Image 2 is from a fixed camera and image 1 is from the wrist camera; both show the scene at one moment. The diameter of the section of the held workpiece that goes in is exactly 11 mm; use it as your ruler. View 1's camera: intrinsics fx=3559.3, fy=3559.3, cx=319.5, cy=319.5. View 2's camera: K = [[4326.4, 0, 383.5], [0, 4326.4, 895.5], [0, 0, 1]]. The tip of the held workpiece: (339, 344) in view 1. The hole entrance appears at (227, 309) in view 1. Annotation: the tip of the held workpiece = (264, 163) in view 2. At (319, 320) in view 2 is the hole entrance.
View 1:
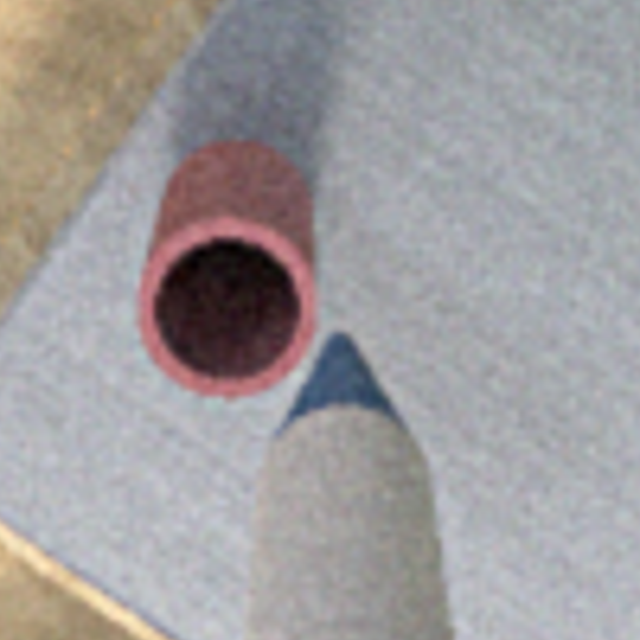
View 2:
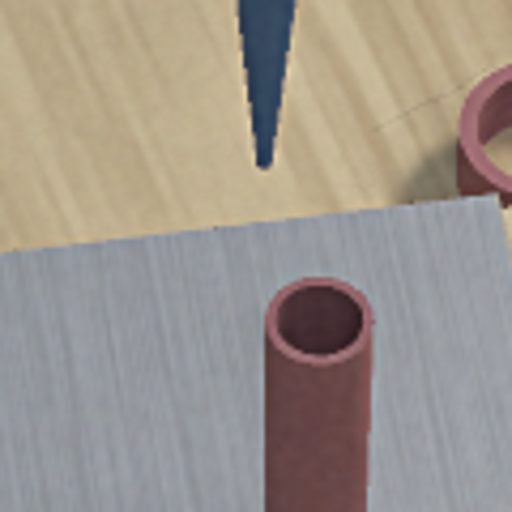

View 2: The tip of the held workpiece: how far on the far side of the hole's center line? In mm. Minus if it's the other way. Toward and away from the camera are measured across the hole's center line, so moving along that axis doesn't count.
5.1
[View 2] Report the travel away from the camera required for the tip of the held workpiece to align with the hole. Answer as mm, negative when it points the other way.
-5.1
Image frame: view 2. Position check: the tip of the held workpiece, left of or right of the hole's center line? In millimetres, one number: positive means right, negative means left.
-8.1
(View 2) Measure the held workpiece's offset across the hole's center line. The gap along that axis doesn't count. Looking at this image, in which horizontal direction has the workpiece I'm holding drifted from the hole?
To the left.
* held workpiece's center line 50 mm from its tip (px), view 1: (344, 484)
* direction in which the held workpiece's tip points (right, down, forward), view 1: [0.00, -0.17, 0.98]
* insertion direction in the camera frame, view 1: [-0.01, -0.17, 0.98]
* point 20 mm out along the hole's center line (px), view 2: (321, 232)
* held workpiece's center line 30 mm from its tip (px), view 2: (265, 18)
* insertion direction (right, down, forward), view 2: [-0.03, 0.50, 0.87]
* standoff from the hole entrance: 28.5 mm
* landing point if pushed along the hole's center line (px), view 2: (263, 290)
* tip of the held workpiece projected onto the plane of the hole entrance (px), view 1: (335, 285)
